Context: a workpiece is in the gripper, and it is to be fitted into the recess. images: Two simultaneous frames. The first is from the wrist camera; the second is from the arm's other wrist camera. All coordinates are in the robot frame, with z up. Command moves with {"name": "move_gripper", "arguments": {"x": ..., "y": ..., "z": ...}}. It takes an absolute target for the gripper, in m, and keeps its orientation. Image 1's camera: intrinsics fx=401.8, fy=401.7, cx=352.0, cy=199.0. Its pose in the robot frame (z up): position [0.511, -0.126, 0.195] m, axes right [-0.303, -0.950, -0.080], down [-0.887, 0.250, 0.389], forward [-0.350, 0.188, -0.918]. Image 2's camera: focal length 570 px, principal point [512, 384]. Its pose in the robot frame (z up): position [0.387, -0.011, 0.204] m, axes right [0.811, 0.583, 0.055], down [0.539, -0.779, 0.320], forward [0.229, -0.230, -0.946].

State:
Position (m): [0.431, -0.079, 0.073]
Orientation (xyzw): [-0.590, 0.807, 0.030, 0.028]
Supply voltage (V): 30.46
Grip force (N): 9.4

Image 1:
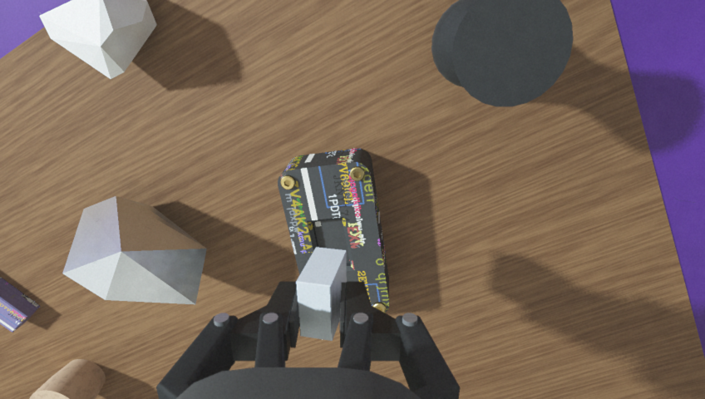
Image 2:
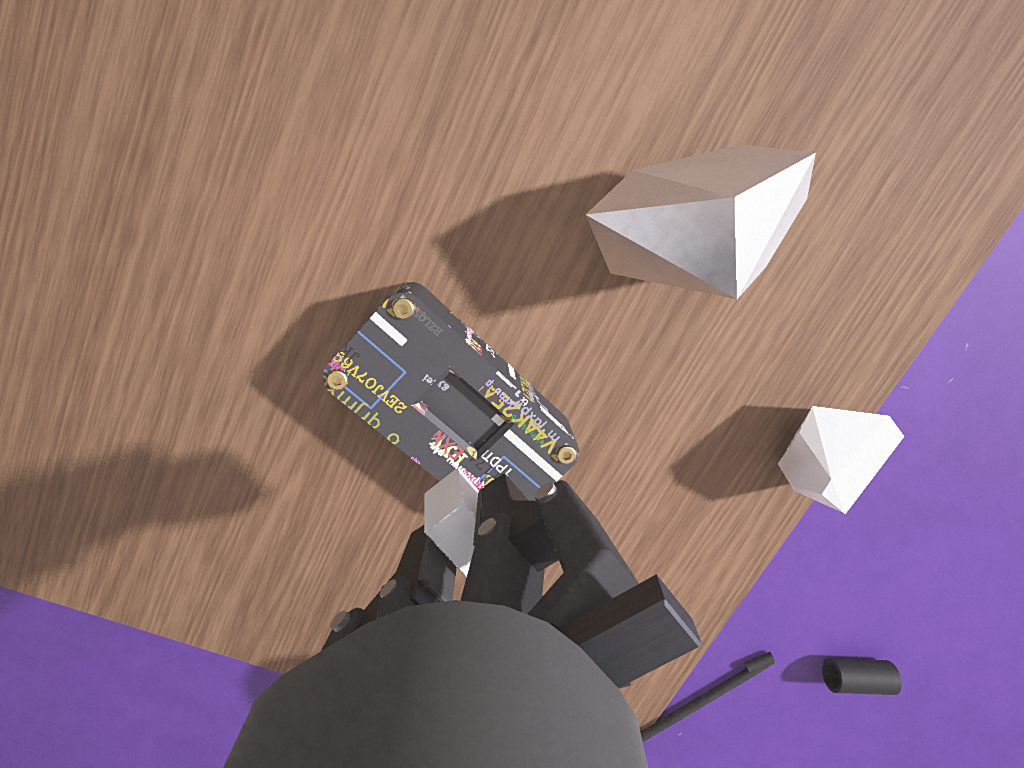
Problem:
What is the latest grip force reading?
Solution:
9.4 N

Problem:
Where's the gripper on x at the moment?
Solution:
0.431 m

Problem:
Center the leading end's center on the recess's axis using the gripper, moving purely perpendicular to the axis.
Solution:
{"name": "move_gripper", "arguments": {"x": 0.422, "y": -0.070, "z": 0.073}}

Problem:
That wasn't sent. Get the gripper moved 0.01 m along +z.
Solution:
{"name": "move_gripper", "arguments": {"x": 0.431, "y": -0.079, "z": 0.083}}
